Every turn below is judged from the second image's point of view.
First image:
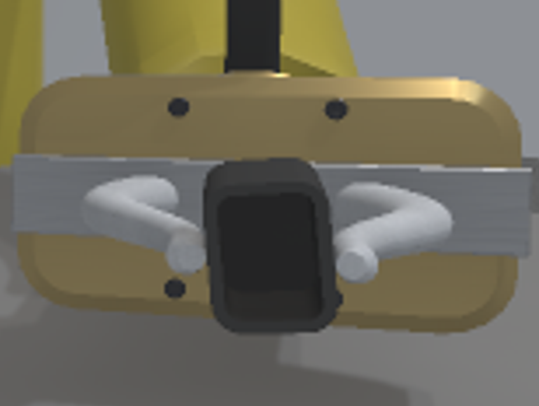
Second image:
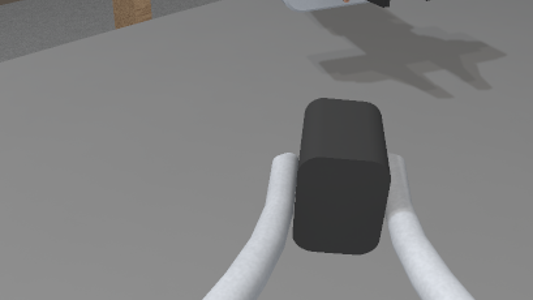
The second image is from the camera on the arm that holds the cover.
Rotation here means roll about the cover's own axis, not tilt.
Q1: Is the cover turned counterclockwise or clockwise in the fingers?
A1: Clockwise

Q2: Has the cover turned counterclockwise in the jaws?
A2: No
